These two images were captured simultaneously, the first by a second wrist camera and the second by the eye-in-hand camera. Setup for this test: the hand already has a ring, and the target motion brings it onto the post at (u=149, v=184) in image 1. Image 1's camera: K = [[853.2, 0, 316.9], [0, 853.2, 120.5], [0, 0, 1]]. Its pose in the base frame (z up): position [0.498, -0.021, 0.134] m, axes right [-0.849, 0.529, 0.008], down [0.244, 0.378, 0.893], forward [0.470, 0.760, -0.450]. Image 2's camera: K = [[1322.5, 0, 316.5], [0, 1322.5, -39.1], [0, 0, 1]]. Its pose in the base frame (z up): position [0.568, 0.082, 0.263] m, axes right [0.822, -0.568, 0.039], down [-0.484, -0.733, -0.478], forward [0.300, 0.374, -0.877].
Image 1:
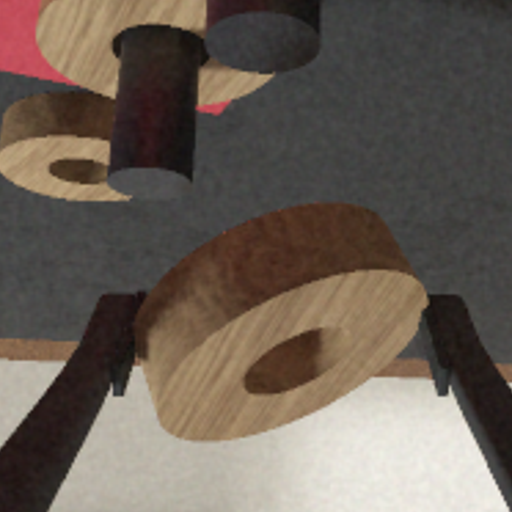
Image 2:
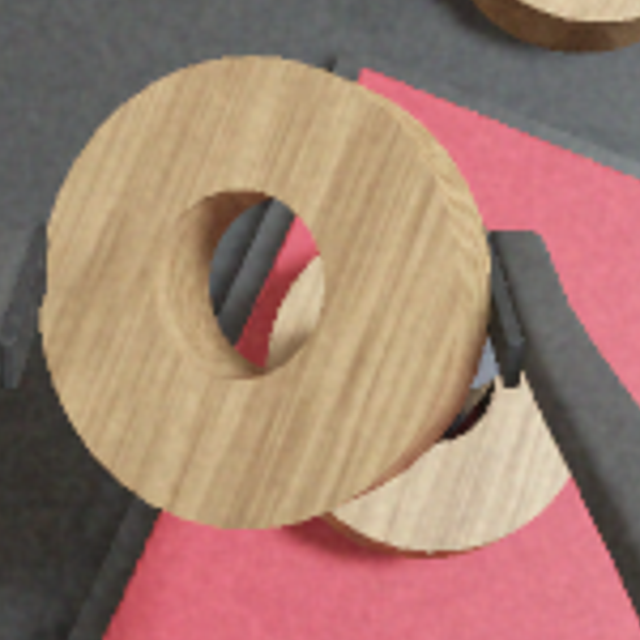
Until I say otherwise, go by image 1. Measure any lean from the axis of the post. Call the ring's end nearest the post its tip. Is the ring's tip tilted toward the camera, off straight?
No.
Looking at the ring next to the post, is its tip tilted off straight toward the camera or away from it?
Its tip is tilted off away from the camera.
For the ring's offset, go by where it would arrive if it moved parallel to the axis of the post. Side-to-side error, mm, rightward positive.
25.6 mm
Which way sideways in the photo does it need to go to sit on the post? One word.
left
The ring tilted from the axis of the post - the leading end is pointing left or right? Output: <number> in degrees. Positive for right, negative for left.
-22
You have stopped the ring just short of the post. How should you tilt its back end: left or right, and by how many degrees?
Left, 22°
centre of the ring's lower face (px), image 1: x=267, y=293
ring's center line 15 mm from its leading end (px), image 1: x=296, y=356
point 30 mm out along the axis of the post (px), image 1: x=137, y=323
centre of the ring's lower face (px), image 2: x=286, y=283
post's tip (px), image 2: x=454, y=327
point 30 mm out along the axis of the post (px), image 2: x=485, y=273
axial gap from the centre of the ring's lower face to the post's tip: 23.6 mm
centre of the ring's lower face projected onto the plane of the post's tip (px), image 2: x=283, y=325
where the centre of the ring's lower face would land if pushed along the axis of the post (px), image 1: x=269, y=186
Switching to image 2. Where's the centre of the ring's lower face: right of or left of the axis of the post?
left
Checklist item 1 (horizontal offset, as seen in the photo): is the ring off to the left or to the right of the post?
Left
